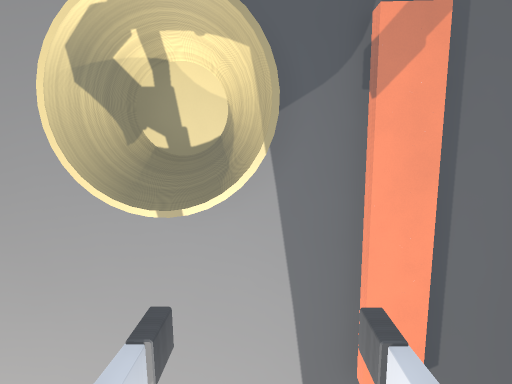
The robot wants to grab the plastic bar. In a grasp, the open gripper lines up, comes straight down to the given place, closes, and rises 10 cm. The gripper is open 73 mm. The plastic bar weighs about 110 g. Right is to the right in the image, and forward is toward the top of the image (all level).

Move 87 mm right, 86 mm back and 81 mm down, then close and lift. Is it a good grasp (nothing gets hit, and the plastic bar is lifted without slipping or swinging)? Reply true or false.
true
